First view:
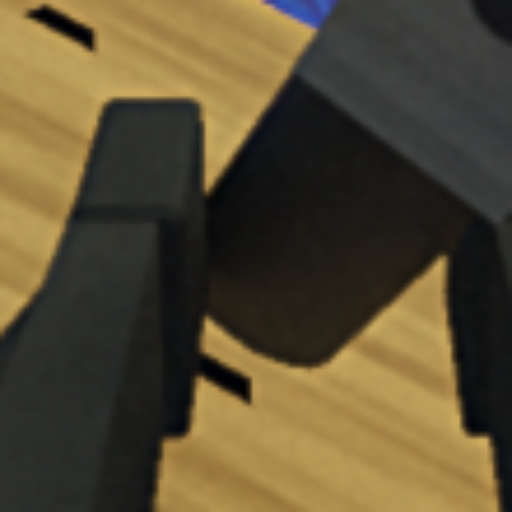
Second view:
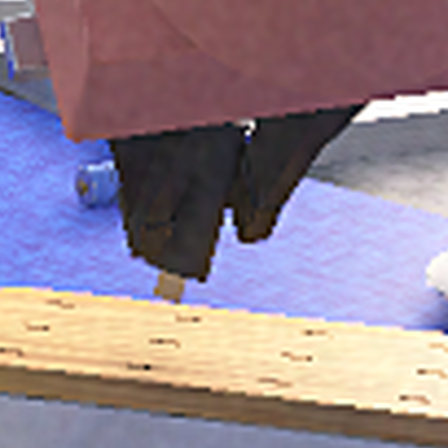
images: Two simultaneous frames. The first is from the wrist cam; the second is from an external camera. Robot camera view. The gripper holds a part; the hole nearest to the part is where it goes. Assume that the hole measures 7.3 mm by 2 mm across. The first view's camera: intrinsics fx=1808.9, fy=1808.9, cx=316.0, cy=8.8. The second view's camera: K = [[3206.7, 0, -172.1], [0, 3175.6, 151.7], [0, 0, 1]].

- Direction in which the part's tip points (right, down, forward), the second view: [-0.22, 0.94, 0.27]
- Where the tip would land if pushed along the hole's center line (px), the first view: (218, 374)
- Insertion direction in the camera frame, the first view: [-0.13, 0.56, 0.82]
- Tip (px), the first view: (229, 326)
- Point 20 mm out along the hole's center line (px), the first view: (243, 256)
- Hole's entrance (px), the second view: (164, 341)
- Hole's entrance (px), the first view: (217, 373)
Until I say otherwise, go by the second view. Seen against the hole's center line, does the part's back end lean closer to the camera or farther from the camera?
Closer
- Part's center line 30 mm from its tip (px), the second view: (204, 161)
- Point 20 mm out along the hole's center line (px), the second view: (169, 246)
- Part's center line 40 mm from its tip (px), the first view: (425, 100)
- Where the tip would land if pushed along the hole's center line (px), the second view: (164, 342)
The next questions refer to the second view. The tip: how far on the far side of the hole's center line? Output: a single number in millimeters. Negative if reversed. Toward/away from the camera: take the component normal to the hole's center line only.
-0.1
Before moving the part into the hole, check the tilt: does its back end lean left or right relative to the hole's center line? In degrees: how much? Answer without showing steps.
Right, 11.3°
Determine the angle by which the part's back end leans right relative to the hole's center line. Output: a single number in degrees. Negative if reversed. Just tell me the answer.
11.3
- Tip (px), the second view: (167, 299)
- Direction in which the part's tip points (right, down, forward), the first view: [-0.30, 0.45, 0.84]
